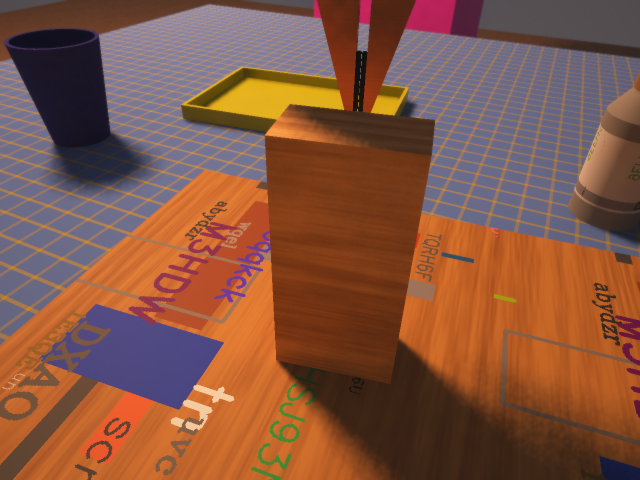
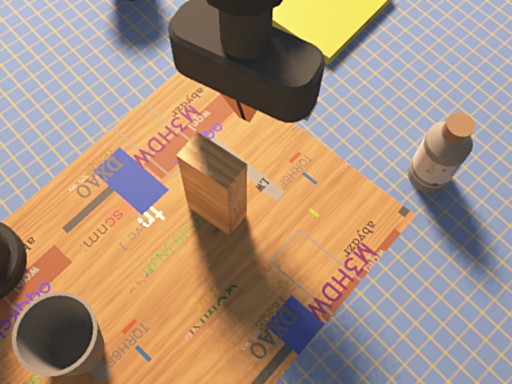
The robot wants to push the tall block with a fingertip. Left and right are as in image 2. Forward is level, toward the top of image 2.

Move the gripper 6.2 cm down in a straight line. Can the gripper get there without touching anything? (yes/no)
yes
